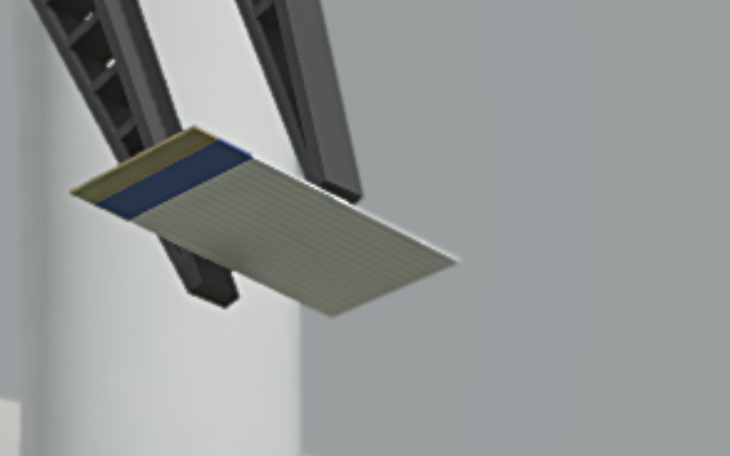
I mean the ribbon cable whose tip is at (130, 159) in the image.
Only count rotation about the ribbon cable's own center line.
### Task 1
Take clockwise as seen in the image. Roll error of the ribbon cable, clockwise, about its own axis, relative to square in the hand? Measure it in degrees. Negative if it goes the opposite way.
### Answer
15
